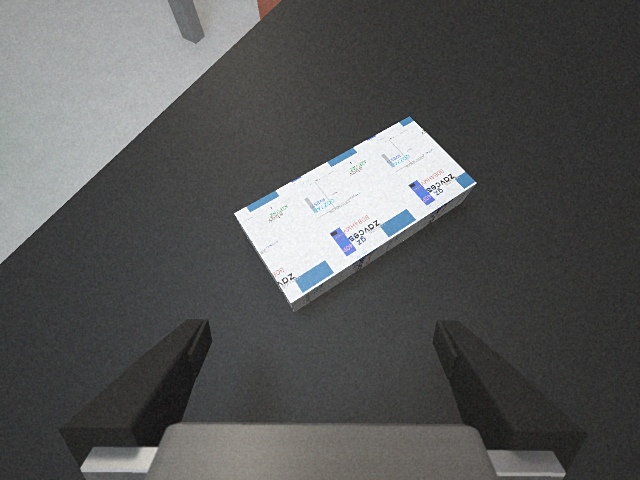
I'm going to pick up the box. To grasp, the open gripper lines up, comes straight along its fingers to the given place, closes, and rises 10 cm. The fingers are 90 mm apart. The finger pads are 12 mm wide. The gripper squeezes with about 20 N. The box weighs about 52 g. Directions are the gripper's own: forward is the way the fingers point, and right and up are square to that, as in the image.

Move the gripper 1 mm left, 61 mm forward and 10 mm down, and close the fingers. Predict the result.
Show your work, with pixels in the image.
Open fingertips: [244, 270] and [398, 271]
Their height above the table: 13 mm
Way in: clear.
The fingers overlap it by 23 mm from their tips.
They meet a corner or a slope.
That's too steep for friction to hold.
Answer: It slips out as the fingers close.
